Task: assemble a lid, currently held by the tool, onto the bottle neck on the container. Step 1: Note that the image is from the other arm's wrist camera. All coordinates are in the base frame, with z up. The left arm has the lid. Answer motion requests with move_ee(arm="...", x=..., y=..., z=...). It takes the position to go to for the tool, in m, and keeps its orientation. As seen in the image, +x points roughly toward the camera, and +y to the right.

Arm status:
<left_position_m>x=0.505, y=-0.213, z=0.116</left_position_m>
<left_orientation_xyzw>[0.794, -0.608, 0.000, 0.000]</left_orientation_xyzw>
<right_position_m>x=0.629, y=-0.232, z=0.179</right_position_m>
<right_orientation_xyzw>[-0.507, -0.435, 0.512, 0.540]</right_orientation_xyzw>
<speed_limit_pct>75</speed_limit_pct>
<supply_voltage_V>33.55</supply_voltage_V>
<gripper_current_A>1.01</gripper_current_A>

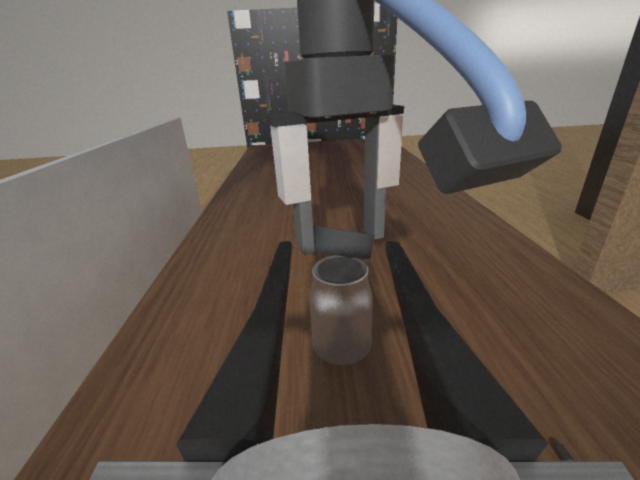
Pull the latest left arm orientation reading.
[0.794, -0.608, 0.000, 0.000]
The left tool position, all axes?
x=0.505, y=-0.213, z=0.116
